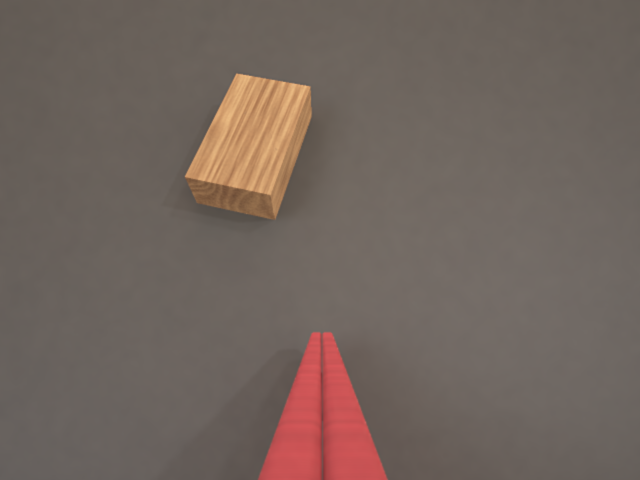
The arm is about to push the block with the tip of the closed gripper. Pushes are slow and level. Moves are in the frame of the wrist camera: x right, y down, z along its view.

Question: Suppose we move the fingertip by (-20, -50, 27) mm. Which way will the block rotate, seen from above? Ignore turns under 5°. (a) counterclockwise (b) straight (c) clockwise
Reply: b

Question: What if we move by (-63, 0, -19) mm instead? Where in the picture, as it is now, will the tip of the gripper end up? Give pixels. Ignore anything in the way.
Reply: (61, 368)

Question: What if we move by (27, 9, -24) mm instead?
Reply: (440, 412)

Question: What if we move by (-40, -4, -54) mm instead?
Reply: (78, 410)
